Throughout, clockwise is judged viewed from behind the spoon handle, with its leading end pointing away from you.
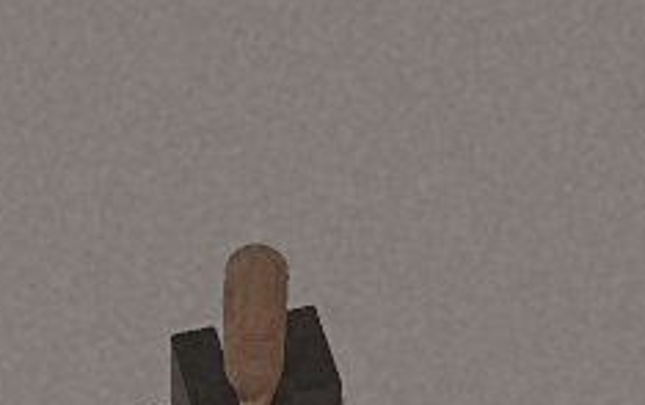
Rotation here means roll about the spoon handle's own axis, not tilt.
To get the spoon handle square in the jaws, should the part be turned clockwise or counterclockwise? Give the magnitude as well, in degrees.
Clockwise, 18°
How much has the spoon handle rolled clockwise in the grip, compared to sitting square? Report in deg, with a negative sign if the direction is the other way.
-18
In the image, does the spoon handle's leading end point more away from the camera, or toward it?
Toward
